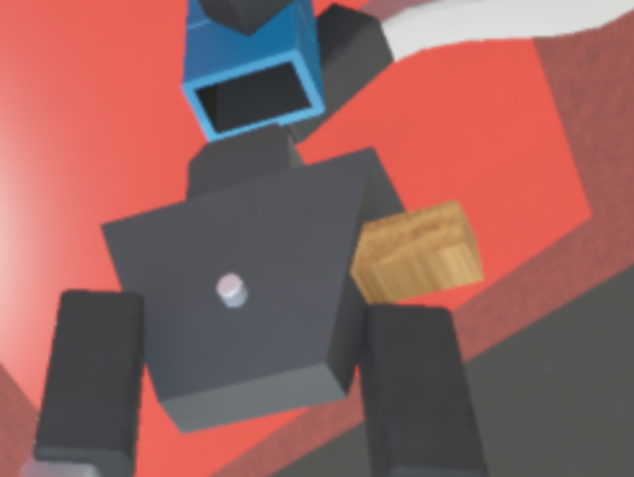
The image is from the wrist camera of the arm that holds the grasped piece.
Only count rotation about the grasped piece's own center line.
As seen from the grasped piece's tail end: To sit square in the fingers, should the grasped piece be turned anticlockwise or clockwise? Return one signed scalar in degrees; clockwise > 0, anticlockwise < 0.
25
